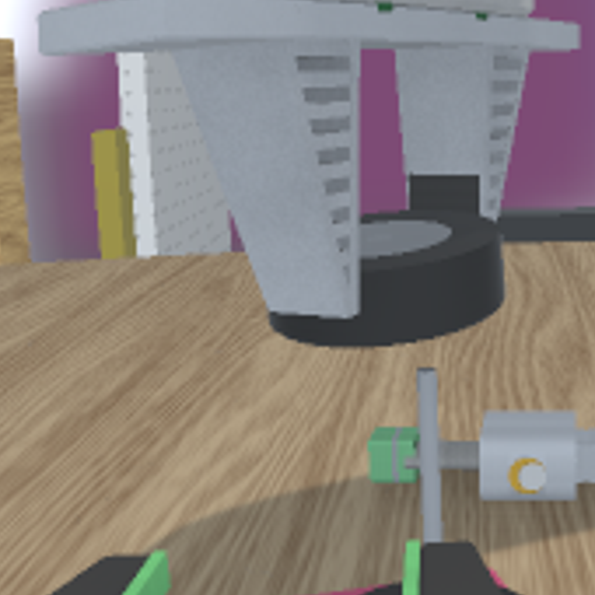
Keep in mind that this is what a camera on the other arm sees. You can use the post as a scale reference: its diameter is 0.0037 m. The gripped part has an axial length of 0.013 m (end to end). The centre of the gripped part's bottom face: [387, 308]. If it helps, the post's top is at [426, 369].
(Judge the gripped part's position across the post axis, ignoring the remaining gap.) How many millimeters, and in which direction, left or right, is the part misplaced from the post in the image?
7 mm, left
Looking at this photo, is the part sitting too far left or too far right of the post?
It's sitting too far left.
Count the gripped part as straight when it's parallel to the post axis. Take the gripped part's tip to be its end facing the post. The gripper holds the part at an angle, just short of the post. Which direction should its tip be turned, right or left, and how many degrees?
Left, 3 degrees
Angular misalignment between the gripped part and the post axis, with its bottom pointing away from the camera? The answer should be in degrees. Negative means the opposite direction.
+6
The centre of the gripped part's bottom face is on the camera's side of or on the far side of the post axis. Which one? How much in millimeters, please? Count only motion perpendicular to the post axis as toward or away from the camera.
Hard to tell from this view: probably between 9 mm to the camera's side and 2 mm to the far side. A closer look or another angle would help.
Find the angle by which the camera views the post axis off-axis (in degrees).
75°
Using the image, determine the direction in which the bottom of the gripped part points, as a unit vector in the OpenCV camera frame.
[0.08, 0.93, 0.37]
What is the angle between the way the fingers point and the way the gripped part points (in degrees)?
7°
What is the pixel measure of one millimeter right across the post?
5.4
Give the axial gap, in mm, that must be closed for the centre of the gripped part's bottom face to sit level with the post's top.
12 mm
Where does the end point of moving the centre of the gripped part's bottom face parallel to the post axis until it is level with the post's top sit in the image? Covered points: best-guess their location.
[389, 371]
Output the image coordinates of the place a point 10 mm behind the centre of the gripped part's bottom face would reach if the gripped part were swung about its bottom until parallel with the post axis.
[384, 253]
